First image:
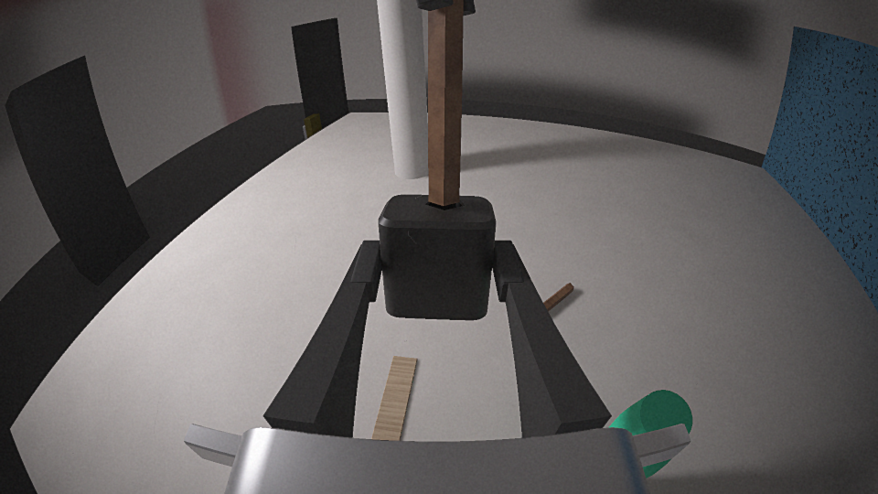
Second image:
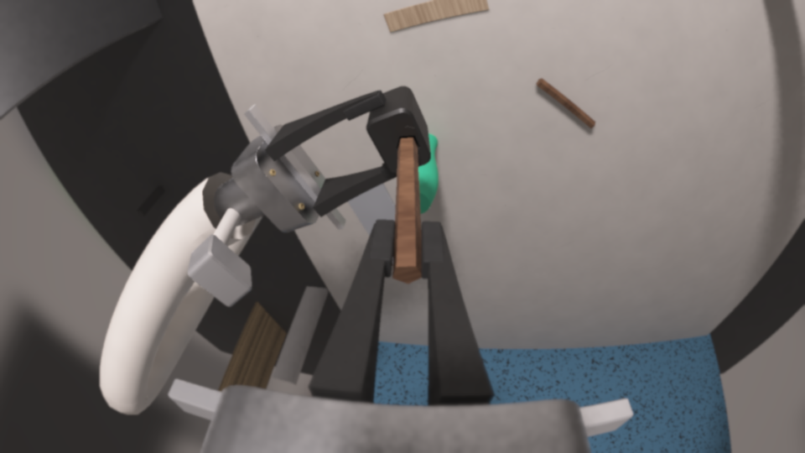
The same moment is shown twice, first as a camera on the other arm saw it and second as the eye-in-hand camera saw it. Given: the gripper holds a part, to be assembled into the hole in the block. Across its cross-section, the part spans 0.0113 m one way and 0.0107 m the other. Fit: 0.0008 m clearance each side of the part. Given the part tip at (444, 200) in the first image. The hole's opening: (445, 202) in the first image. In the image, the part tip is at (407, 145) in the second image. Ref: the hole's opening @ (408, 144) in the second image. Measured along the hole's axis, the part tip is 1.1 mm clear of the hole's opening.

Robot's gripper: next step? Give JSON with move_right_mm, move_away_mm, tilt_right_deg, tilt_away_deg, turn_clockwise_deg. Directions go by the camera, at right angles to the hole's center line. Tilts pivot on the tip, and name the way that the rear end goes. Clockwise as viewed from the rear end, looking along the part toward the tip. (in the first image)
{"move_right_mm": 0.4, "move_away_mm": 0.2, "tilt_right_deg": 0, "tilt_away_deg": 0, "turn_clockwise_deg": 0}
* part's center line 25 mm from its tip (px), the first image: (444, 132)
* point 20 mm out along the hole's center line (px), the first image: (445, 149)
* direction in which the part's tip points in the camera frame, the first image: [0.00, 0.88, 0.48]
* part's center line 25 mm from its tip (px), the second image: (407, 169)
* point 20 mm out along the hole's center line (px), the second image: (408, 163)
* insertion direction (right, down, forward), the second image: [0.02, -0.70, 0.71]
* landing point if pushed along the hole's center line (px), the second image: (407, 144)
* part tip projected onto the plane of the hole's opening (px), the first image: (444, 202)
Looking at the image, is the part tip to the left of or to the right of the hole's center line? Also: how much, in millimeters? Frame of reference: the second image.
left, 0.3 mm
